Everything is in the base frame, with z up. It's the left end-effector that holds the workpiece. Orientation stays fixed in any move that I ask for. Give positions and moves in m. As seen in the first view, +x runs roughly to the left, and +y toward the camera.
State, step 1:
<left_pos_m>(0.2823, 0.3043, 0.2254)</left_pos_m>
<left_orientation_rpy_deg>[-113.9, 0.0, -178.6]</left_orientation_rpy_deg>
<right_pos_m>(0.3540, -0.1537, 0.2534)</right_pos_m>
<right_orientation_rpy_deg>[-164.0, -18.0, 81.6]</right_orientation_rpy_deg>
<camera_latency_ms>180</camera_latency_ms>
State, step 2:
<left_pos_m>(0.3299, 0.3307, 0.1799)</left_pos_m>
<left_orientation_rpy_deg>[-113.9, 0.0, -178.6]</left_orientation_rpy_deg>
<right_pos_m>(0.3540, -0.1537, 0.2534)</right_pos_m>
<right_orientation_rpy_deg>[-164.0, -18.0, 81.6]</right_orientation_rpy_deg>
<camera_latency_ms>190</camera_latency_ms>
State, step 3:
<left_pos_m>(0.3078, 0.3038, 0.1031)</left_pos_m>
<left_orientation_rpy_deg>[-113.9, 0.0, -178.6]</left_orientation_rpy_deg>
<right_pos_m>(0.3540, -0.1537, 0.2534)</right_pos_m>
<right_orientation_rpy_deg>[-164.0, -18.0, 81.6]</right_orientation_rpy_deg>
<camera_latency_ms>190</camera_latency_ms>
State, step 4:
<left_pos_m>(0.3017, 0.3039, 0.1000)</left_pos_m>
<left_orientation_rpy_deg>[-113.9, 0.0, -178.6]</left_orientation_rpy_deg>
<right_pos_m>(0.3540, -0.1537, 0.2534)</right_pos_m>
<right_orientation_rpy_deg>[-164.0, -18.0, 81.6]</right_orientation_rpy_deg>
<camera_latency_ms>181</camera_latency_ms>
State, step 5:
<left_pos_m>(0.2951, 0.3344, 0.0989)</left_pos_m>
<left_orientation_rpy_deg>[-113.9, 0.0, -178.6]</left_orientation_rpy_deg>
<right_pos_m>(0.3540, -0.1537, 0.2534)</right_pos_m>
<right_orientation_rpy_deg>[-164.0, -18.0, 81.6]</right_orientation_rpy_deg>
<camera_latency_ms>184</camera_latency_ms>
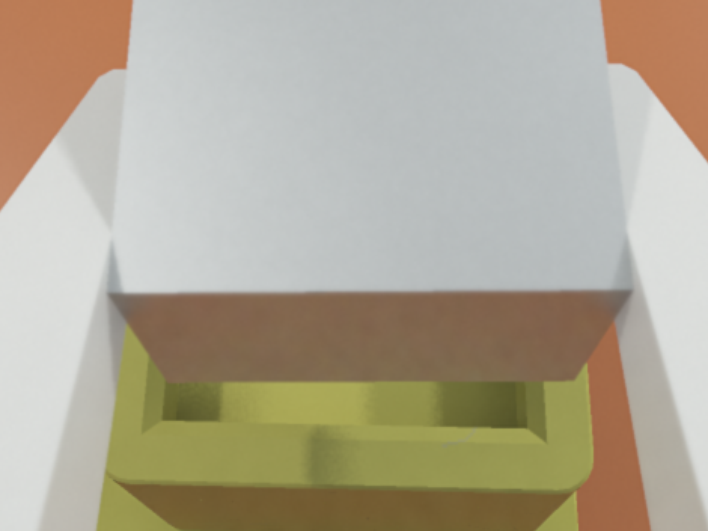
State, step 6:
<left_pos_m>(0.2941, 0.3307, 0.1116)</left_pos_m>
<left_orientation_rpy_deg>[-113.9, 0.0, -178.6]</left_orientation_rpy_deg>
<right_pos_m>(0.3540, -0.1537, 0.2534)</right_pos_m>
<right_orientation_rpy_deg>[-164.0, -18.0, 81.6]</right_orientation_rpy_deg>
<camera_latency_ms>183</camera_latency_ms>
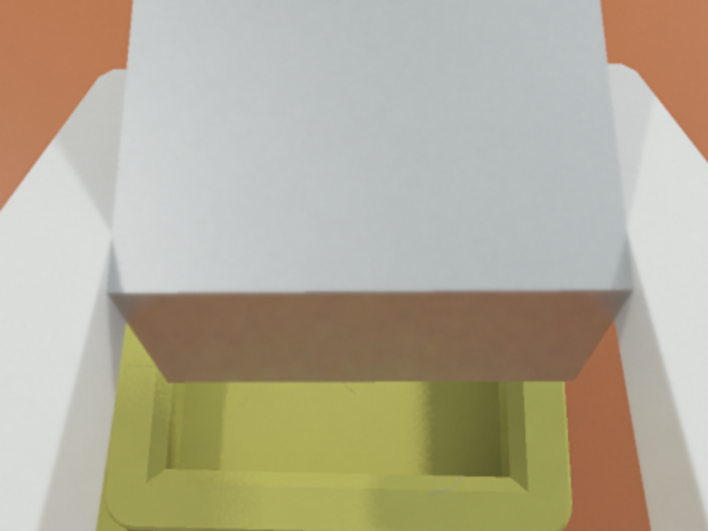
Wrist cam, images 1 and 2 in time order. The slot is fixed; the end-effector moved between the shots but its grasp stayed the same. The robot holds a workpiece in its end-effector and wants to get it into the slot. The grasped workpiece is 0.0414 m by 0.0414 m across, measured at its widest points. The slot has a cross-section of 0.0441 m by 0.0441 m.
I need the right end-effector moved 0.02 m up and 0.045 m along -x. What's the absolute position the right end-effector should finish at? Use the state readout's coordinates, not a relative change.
(0.3090, -0.1537, 0.2734)
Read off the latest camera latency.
183 ms
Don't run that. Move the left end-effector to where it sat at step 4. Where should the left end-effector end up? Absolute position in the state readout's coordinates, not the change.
(0.3017, 0.3039, 0.1000)
